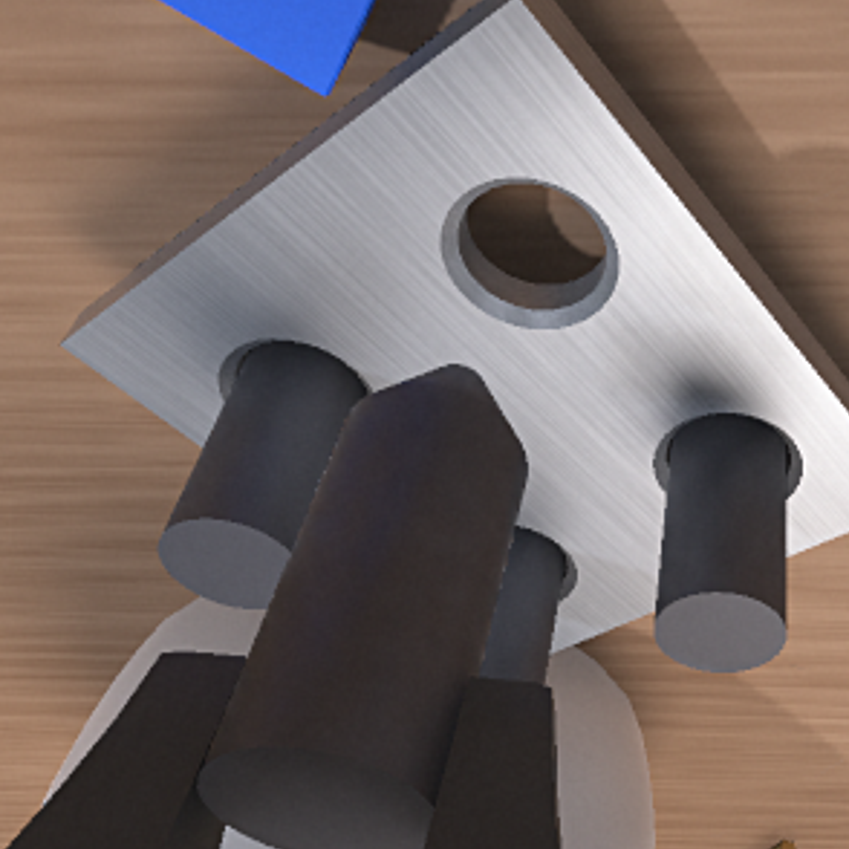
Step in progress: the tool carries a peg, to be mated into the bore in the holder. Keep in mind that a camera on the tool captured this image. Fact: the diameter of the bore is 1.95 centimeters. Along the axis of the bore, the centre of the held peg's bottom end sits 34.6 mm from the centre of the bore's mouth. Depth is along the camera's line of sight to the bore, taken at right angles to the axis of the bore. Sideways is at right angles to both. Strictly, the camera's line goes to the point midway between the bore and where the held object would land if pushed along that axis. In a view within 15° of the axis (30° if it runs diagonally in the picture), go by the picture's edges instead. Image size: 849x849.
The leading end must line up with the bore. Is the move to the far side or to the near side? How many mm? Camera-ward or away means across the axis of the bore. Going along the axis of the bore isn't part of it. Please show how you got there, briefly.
Leading end at (459, 383), bore at (530, 258)
Gap along the axis ≈ 34.6 mm
Pushed straight in, it lands at (511, 199)
Its miss has a component of 49.8 px to the near side
Scale that way ≈ 6.61 px/mm
Offset = 49.8 / 6.61 = 7.5 mm
Answer: 7.5 mm to the far side
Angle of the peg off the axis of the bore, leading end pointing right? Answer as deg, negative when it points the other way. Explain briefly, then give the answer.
Leading end at (459, 383)
30 mm back along its center line: (386, 608)
If it were straight, that would be at (395, 610)
The difference has a component of 9.4 px left
At about 11.88 px/mm, that's 9.4 / 11.88 = 0.8 mm
Its tail end leans asin(0.8 / 30) = 2° that way, so its leading end points right
Answer: 2
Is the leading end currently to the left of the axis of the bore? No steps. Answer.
Yes
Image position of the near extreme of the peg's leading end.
(464, 365)
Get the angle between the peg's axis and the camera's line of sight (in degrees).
43
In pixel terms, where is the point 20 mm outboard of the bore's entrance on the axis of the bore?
(505, 357)
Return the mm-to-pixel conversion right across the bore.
7.9
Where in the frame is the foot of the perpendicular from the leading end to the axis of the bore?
(484, 443)
